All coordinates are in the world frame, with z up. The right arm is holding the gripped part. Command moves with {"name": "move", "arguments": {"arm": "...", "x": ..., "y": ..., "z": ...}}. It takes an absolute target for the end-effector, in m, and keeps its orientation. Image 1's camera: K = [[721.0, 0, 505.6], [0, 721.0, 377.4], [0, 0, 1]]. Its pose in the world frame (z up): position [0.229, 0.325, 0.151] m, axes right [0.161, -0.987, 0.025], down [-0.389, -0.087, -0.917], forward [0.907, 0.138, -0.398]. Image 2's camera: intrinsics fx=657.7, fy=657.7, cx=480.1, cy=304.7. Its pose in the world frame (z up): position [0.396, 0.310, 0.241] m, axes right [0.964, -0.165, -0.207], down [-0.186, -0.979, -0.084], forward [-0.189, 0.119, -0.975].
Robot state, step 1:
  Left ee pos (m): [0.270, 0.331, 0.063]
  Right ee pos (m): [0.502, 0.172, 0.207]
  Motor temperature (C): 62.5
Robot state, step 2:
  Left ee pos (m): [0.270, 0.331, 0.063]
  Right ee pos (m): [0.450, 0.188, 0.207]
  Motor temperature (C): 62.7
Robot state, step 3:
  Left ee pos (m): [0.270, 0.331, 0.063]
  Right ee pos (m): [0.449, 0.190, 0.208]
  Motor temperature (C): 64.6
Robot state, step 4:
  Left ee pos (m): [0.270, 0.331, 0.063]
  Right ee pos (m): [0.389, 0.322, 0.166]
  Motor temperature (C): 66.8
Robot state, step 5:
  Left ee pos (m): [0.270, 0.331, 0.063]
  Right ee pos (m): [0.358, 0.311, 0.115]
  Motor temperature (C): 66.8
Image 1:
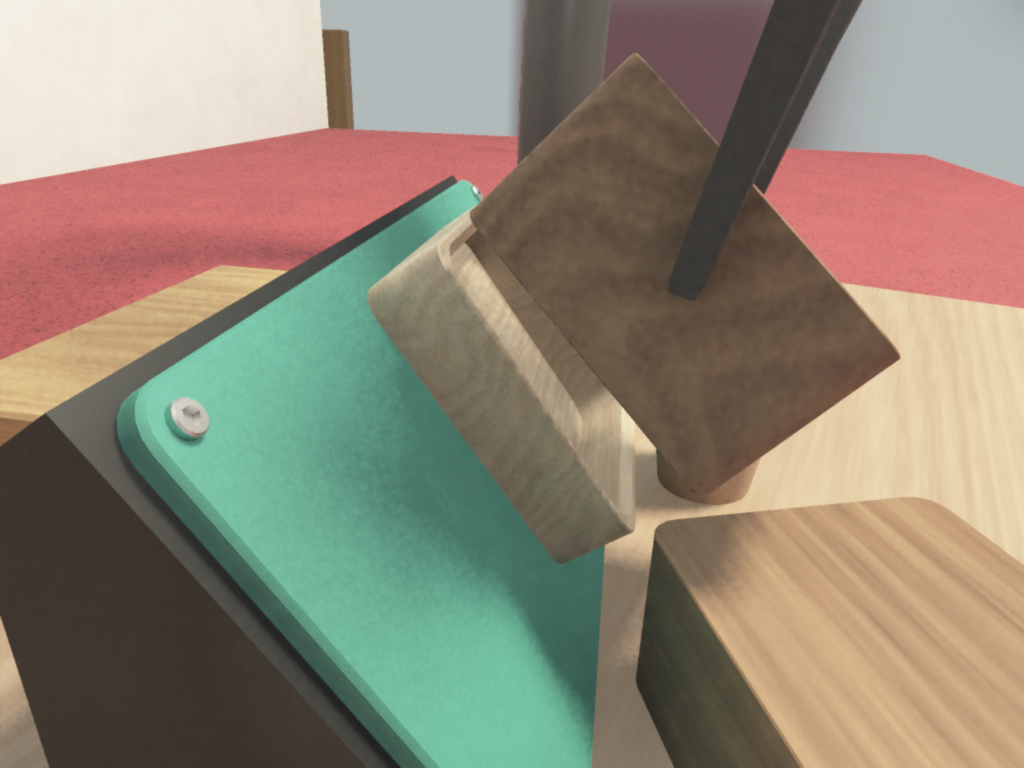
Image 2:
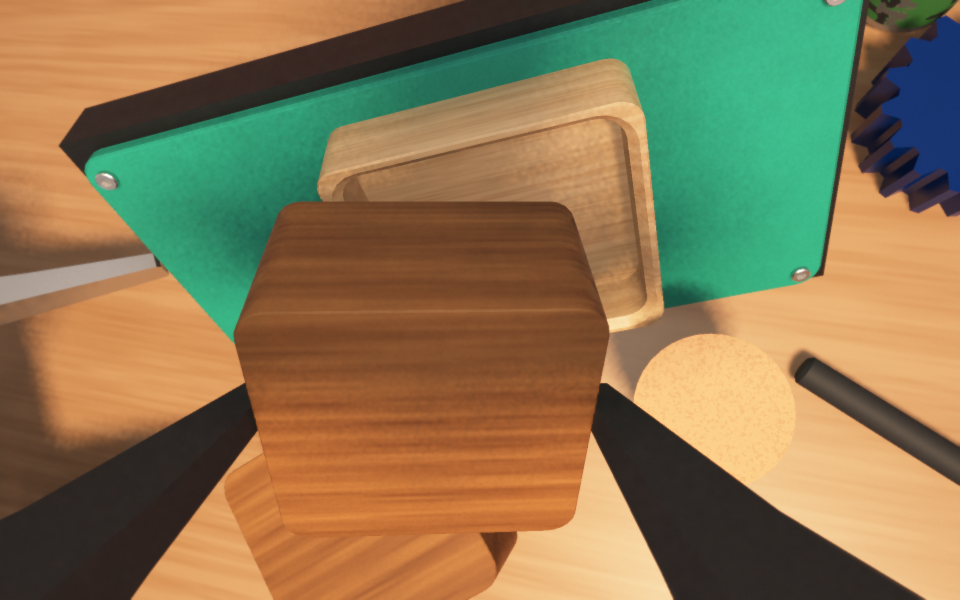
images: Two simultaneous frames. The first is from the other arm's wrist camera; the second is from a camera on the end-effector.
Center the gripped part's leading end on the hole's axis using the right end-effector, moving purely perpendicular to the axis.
{"name": "move", "arguments": {"arm": "right", "x": 0.376, "y": 0.311, "z": 0.115}}
